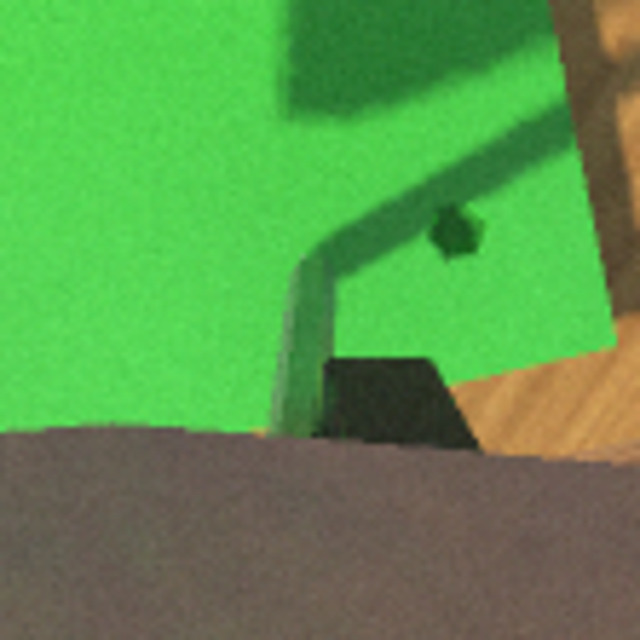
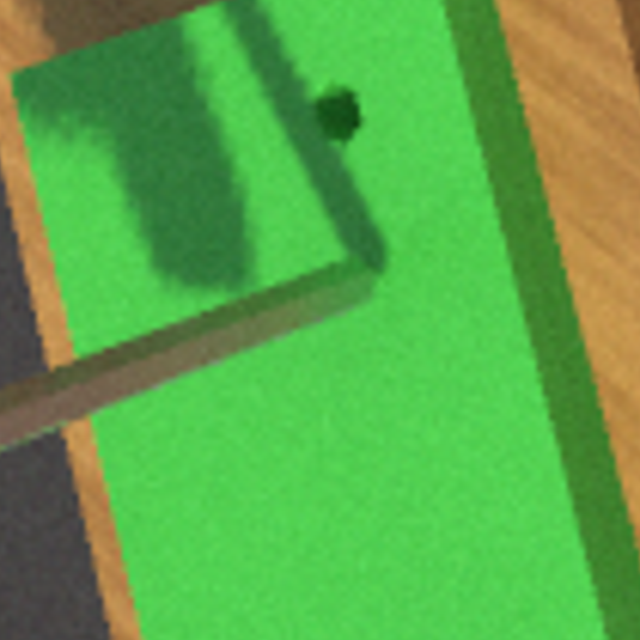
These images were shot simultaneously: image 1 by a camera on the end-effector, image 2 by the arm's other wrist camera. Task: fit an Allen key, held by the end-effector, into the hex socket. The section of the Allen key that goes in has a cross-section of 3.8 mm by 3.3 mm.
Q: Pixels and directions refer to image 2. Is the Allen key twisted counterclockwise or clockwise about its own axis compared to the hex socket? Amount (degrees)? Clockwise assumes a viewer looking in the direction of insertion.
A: Unclear from this view: probably between 31.0° clockwise and 2.0° clockwise. I'd look again from closer, or from another side.

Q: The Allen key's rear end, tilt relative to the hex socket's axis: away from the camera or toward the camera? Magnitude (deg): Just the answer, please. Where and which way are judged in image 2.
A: Away, 4.0°

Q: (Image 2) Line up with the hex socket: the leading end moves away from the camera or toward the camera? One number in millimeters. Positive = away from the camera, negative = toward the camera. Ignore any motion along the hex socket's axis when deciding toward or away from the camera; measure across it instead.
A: 0
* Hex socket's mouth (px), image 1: (459, 231)
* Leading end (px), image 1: (313, 275)
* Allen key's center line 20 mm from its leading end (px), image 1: (307, 335)
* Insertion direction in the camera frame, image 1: [0.05, -0.33, 0.94]
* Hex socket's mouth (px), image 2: (334, 112)
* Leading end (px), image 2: (360, 279)
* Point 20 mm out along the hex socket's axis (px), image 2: (125, 163)
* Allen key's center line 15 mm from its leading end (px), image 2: (198, 342)
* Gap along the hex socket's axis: 2 mm
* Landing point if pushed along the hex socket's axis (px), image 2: (377, 274)
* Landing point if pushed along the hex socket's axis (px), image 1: (312, 269)

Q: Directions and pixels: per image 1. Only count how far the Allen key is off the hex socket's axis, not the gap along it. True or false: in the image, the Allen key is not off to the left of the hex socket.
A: False

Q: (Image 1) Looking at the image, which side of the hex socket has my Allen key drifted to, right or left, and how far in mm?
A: Left, 12 mm
